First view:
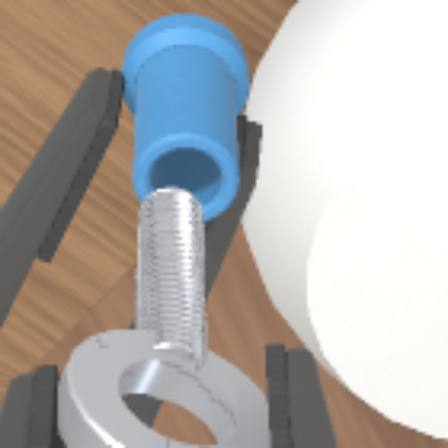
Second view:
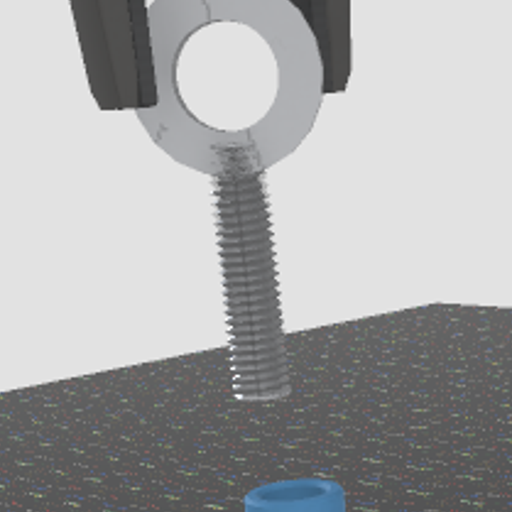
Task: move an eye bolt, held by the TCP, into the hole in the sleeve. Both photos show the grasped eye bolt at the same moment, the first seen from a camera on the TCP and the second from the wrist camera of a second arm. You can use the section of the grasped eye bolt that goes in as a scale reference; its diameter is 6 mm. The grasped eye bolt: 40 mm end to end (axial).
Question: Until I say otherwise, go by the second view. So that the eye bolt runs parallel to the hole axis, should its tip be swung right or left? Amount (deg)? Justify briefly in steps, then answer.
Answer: Tip at (262, 395)
30 mm back along its center line: (228, 85)
If it were straight, that would be at (228, 85)
The difference has a component of 0.2 px left
At about 10.56 px/mm, that's 0.2 / 10.56 = 0.0 mm
Its back end leans asin(0.0 / 30) = 0° that way
=> 0°

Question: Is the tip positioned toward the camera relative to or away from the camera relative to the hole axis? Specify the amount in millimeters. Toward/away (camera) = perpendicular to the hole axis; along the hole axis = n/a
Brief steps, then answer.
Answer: The second view: tip at (262, 395), hole at (293, 490)
The first view: tip at (171, 213), hole at (186, 181)
Let g be the gap along the axis, d the offset away from the second view's camera, and s the offset to the right in the second view
s ≈ -2.0 mm
In the second view it looks 9.9 mm out along the axis: 0.97 g + 0.24 d = 9.9
In the first view it looks 2.9 mm out along the axis: 0.51 g - 0.82 d + 0.25 s = 2.9
Solving: g = 9.7 mm, d = 1.9 mm
=> Away, 1.9 mm
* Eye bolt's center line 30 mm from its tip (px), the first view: (170, 412)
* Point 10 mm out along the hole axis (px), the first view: (186, 237)
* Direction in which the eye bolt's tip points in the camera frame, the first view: [-0.08, -0.58, 0.81]
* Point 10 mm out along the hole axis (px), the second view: (283, 394)
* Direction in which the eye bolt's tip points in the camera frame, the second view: [0.07, 0.95, 0.30]
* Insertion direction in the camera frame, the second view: [0.07, 0.95, 0.30]
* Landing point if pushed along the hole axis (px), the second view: (273, 488)
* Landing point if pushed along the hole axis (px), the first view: (171, 159)

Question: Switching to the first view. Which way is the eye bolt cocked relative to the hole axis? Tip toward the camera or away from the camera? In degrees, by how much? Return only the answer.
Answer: 0°
